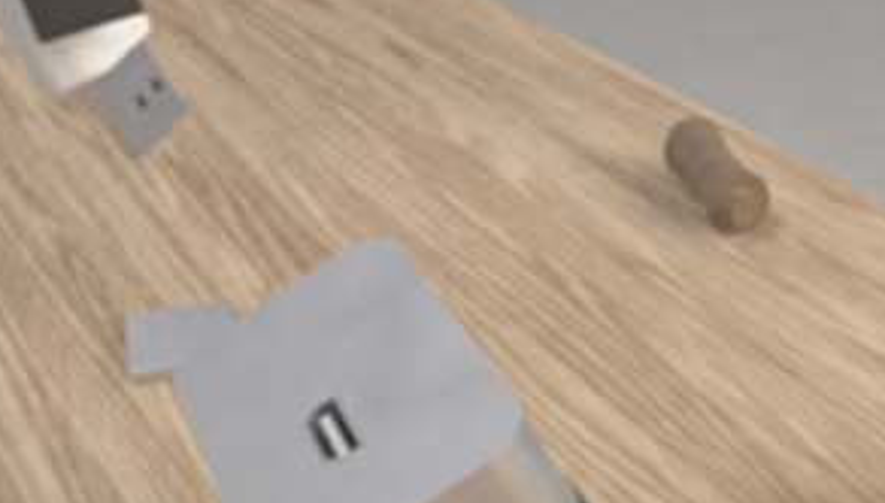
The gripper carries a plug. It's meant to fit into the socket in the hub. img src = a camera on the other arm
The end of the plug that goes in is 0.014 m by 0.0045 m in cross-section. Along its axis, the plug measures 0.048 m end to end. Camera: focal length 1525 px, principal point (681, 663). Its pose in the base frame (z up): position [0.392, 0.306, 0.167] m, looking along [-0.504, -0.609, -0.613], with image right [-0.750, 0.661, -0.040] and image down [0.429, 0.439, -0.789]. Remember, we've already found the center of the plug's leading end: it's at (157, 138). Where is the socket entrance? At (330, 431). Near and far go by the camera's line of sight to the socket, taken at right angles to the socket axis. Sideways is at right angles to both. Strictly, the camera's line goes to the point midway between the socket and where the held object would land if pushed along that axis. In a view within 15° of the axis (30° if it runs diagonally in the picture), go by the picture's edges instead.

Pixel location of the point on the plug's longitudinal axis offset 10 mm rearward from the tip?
(98, 54)

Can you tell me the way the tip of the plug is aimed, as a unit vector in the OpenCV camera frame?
[0.45, 0.71, 0.53]

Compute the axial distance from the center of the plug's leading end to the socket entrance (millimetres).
41.8 mm

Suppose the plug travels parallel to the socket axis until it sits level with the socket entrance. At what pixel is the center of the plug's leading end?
(356, 415)

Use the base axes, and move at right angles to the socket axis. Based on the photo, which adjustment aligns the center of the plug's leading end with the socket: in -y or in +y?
-y

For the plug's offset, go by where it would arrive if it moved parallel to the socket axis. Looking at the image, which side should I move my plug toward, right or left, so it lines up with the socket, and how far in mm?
Left, 3.9 mm

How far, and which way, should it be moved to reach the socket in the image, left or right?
3.9 mm left

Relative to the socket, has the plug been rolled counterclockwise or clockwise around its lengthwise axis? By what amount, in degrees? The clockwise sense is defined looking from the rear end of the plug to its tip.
clockwise, 21°

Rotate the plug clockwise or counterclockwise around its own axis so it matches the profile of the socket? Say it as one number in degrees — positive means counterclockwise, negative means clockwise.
21

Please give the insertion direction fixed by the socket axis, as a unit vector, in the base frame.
[-0.36, 0.11, -0.93]

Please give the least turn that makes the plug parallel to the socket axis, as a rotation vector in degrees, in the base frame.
[-9, 3, 4]

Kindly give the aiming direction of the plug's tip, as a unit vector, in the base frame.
[-0.30, 0.29, -0.91]

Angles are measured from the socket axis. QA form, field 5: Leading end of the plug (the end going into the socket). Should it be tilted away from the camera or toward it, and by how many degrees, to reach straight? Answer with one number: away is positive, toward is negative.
11°
